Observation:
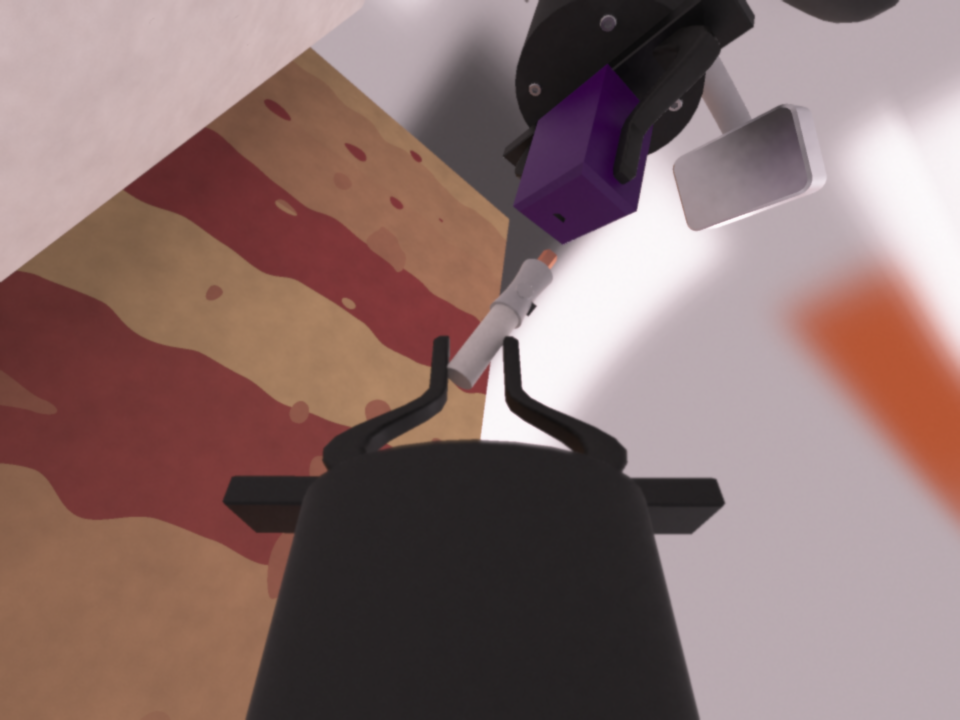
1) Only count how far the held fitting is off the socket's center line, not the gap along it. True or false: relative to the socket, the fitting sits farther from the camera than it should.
False

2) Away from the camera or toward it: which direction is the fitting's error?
Toward the camera.

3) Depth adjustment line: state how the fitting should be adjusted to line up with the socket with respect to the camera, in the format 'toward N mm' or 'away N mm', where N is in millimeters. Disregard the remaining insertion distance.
away 3.5 mm

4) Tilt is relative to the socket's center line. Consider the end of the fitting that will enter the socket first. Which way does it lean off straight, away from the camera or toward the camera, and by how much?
Away from the camera, 12°

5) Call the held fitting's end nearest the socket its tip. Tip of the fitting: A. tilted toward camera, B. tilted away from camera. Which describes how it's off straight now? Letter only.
B

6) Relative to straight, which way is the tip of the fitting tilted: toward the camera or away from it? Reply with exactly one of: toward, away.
away

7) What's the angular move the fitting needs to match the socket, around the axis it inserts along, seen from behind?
21 degrees clockwise

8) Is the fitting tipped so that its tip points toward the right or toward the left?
Its tip points toward the right.

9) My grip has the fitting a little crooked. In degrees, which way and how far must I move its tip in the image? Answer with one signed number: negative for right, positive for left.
17°

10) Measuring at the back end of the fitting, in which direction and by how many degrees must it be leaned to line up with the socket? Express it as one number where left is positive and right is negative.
-17°
